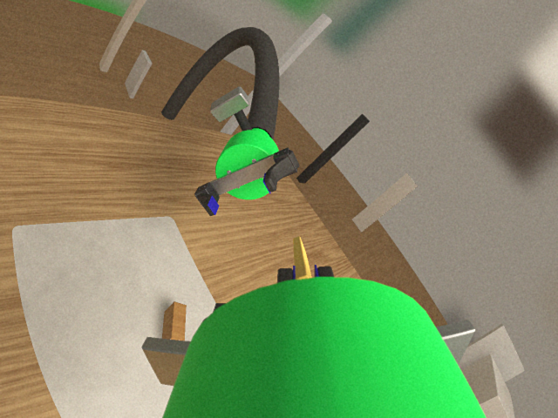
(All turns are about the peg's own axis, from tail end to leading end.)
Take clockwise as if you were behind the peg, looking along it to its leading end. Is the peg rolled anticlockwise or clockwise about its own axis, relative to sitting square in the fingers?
anticlockwise
